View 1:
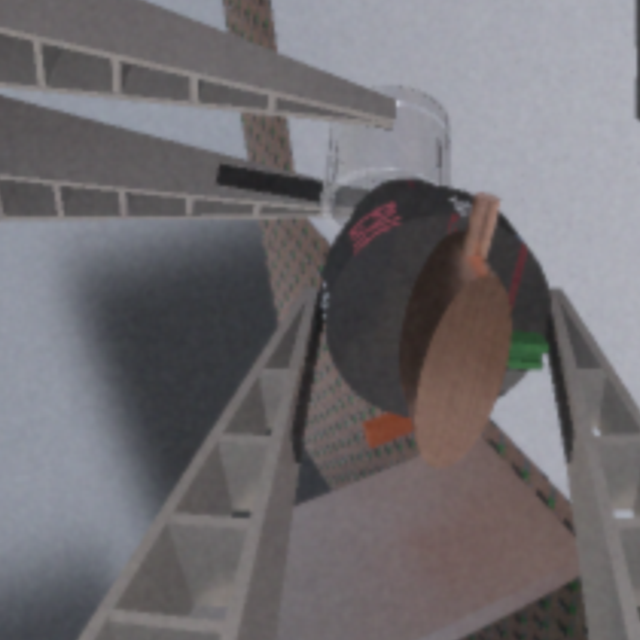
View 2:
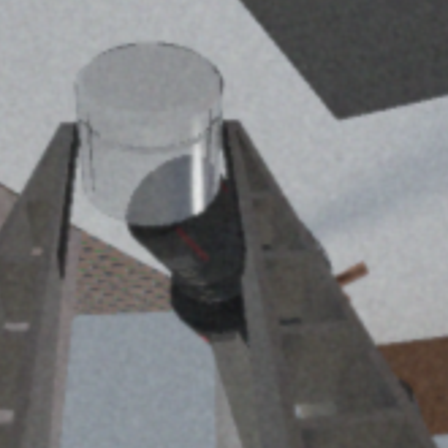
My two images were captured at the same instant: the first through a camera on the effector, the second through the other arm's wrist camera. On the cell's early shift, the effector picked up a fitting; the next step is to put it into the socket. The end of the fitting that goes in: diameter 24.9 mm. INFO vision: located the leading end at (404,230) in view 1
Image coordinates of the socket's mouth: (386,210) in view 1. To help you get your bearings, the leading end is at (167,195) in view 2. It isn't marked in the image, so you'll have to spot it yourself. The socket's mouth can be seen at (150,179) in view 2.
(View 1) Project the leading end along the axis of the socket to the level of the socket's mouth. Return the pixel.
(404,203)
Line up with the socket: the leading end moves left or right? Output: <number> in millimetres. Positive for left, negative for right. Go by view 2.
4
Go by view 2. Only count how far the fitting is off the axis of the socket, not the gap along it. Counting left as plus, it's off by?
-4 mm
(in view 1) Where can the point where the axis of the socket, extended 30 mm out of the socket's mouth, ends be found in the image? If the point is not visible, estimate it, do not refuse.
(381,326)
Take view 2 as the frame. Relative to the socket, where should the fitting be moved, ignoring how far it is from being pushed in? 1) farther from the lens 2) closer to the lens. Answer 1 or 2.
2
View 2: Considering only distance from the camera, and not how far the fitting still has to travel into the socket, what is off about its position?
It is too far from the camera
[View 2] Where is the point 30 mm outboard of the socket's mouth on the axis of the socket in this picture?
(152,273)
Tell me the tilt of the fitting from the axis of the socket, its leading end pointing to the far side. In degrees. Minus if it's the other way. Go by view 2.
-3
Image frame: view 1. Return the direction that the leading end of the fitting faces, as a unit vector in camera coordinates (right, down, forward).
[-0.16, -0.26, 0.95]
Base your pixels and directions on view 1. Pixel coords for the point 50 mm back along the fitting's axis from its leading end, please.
(445,335)
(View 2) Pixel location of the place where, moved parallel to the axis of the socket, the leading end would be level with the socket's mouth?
(167,169)
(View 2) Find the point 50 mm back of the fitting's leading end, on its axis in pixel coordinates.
(273,302)
